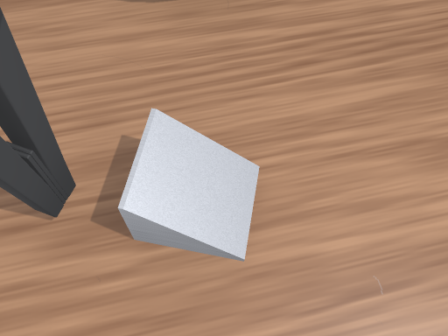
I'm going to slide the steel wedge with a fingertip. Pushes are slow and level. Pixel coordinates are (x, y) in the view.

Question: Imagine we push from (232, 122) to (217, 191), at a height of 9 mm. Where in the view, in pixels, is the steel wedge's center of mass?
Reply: (183, 188)

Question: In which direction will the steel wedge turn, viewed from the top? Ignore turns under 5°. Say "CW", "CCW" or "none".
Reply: CW
